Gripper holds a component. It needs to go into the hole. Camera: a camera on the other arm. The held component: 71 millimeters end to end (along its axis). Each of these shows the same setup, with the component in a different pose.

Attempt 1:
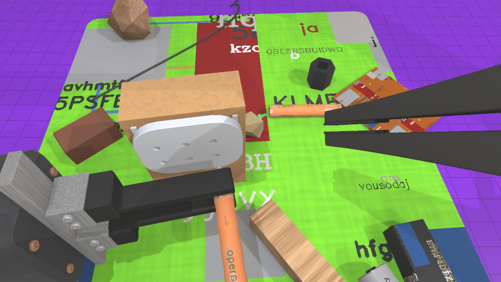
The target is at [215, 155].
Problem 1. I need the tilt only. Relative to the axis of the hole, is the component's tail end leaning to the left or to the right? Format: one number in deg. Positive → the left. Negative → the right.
-2
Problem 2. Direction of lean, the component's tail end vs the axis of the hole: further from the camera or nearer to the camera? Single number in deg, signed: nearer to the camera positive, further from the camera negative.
-4
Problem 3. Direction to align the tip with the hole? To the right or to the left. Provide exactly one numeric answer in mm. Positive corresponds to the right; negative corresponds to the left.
-1
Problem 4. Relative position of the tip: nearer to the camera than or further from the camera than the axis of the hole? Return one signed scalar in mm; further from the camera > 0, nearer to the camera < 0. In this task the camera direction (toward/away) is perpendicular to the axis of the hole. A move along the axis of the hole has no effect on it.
-1

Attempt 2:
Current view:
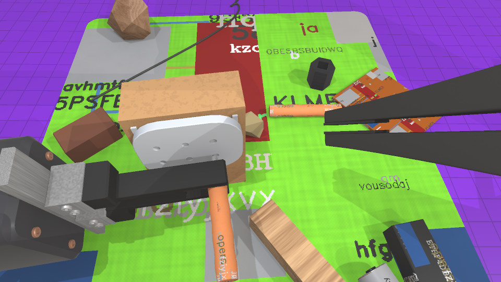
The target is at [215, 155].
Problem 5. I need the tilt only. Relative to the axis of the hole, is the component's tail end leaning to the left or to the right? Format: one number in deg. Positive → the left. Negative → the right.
0
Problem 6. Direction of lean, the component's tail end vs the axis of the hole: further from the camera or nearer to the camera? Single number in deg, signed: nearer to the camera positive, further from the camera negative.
0
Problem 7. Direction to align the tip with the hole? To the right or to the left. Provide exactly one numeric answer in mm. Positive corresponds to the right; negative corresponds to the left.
1
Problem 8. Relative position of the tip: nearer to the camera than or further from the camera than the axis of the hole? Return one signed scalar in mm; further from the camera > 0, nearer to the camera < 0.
1

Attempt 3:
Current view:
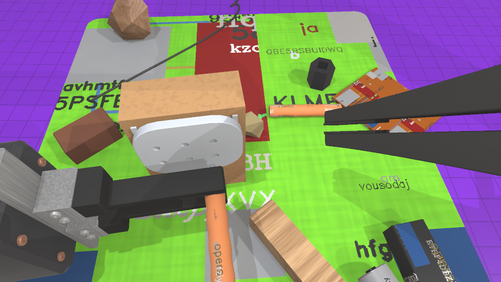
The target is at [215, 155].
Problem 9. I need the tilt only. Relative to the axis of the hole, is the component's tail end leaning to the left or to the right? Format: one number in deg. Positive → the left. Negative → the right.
0
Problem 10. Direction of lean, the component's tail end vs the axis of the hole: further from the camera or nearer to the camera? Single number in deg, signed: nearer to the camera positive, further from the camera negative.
5
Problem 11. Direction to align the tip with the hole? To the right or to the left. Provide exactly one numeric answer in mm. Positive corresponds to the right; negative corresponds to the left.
3
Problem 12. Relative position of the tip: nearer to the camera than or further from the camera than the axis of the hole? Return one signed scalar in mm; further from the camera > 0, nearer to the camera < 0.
-1

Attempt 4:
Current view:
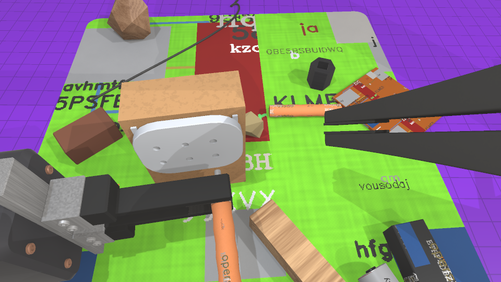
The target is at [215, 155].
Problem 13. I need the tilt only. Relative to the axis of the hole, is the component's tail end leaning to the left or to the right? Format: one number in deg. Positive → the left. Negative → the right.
0
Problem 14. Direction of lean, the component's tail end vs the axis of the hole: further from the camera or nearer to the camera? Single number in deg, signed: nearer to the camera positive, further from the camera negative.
0
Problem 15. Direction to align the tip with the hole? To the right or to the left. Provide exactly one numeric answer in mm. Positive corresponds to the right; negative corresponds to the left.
0
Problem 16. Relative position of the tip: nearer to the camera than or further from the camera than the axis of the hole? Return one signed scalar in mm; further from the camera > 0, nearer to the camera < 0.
0

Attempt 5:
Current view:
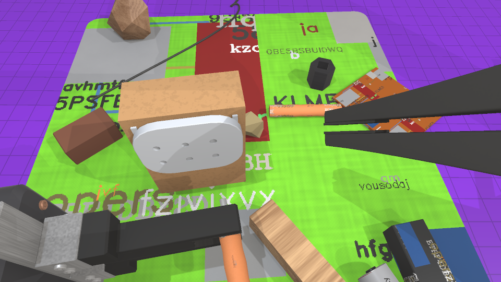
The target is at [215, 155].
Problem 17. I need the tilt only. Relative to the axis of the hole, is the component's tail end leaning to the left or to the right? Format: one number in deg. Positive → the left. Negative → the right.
-4
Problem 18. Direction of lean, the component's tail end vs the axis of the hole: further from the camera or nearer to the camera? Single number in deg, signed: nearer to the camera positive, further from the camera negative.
-1
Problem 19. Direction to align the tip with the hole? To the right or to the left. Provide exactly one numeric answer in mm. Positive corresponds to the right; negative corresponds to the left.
-1
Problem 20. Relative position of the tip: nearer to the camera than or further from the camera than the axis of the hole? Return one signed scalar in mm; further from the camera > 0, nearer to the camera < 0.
-1

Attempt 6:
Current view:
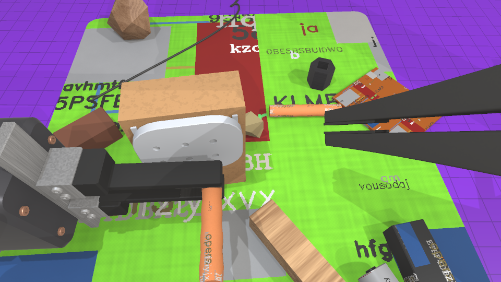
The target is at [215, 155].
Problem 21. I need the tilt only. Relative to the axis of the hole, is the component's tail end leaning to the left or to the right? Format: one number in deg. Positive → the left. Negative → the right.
5
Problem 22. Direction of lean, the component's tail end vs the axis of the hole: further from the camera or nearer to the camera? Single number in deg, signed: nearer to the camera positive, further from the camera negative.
9
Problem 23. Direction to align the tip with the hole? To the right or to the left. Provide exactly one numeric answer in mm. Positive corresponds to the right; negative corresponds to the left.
3
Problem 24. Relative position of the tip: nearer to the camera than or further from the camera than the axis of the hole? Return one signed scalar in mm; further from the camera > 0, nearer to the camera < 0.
0

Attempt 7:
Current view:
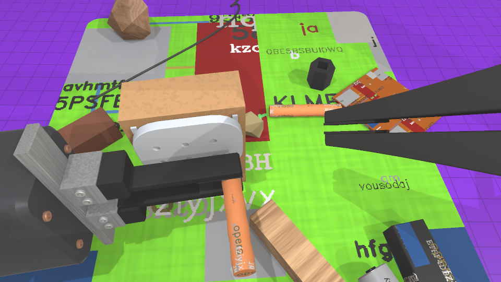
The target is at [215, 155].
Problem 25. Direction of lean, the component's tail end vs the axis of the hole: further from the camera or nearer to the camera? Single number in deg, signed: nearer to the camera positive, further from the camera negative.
7
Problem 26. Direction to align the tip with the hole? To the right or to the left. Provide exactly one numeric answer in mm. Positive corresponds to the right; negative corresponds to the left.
-7
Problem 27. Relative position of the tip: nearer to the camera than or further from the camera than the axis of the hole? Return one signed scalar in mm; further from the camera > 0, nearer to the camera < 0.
-1

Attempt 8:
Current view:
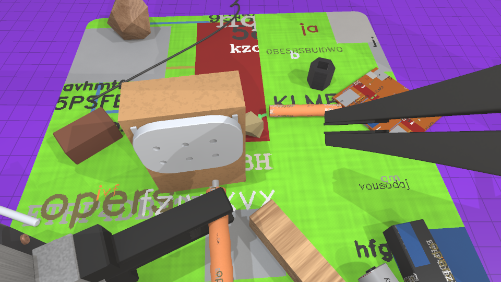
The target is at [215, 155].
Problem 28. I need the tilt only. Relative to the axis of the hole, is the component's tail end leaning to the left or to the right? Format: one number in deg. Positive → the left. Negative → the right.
2
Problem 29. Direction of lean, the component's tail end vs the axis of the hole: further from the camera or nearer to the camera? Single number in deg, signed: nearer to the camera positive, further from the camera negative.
-2
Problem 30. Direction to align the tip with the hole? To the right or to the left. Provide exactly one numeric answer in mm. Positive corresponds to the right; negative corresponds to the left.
2
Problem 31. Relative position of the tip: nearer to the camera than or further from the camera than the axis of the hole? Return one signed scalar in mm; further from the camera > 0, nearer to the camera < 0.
0
